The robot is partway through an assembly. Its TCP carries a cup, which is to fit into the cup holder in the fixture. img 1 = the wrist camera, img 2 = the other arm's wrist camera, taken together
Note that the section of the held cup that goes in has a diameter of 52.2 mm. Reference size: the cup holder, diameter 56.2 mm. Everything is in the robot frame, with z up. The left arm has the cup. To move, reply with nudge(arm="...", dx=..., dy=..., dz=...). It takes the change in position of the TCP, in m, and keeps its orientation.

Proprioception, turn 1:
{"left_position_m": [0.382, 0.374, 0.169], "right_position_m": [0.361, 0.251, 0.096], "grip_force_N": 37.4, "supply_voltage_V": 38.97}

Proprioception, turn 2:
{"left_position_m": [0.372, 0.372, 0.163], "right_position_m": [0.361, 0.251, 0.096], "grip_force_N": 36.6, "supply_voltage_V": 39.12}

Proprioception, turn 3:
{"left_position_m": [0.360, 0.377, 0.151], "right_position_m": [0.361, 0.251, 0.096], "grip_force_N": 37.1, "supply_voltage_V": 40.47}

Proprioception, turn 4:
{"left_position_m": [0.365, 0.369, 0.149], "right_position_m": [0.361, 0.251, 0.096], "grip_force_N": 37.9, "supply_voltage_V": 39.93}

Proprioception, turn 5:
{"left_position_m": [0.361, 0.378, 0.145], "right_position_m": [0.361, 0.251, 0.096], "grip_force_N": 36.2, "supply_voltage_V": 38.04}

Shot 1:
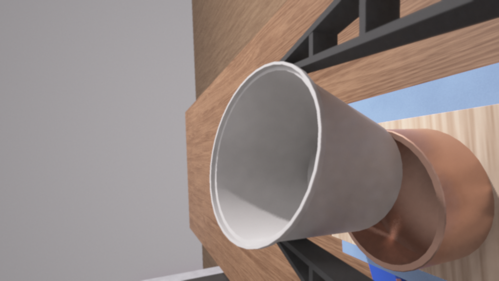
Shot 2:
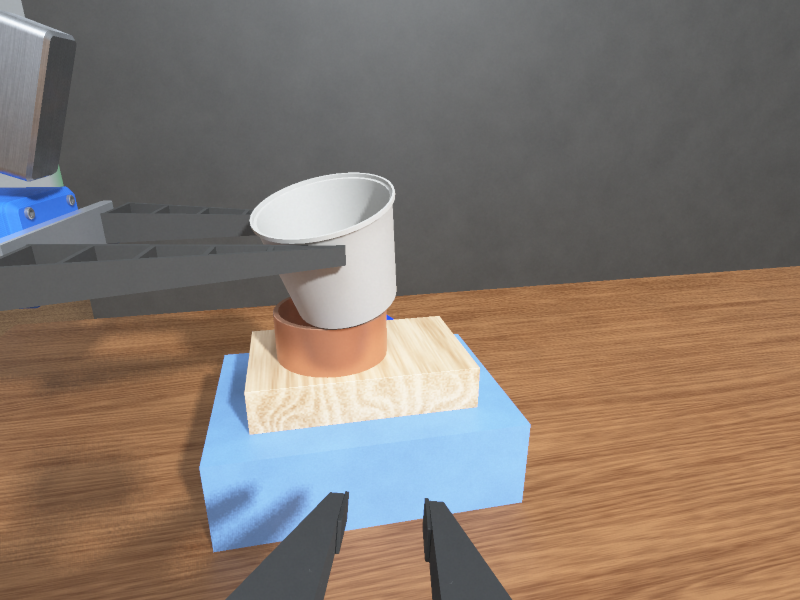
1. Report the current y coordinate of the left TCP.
0.378
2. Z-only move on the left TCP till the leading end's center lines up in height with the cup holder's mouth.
nudge(arm="left", dx=0.000, dy=0.000, dz=-0.009)
